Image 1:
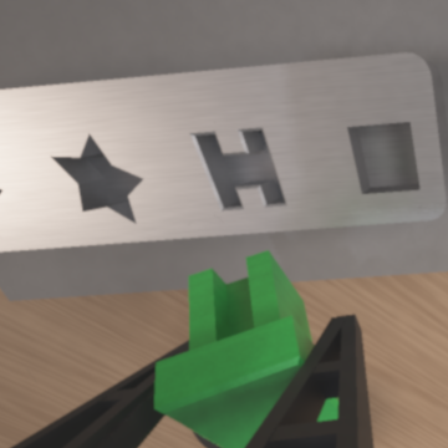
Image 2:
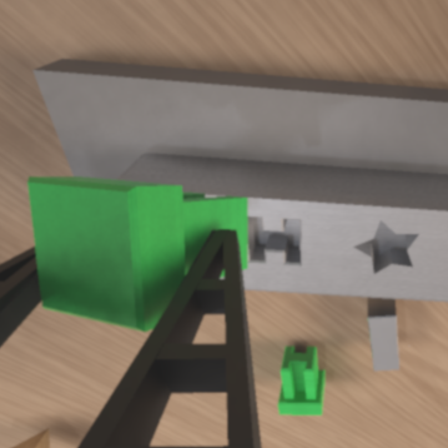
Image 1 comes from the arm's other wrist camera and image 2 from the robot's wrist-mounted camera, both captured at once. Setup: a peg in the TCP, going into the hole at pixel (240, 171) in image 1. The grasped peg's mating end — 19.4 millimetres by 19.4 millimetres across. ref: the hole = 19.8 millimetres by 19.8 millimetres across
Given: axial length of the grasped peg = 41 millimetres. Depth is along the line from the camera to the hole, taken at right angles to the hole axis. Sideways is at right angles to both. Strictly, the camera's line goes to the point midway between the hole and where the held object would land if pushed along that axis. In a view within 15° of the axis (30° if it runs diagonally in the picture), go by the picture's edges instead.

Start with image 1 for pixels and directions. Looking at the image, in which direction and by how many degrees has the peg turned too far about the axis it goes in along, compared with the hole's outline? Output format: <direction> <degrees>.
counterclockwise 5

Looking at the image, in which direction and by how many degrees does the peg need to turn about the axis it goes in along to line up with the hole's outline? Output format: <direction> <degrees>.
clockwise 5

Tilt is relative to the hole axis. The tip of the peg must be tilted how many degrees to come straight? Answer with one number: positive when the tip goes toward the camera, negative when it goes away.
+13°

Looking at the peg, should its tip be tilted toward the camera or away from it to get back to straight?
toward

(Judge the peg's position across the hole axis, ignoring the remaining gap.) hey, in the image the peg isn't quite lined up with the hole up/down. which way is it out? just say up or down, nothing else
down

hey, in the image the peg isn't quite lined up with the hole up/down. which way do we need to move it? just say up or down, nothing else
up

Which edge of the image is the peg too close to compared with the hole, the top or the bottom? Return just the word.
bottom

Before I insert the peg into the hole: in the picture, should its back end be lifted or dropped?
Lifted
